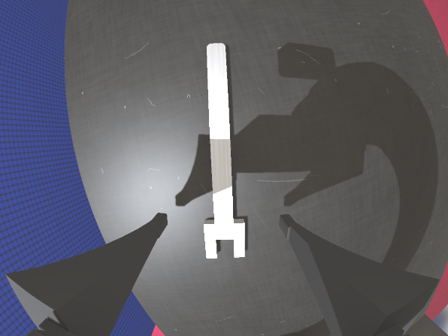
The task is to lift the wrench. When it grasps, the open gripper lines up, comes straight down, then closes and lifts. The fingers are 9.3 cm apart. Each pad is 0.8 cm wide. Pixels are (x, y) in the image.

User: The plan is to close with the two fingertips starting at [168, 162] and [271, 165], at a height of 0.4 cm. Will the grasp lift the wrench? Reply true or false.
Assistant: true
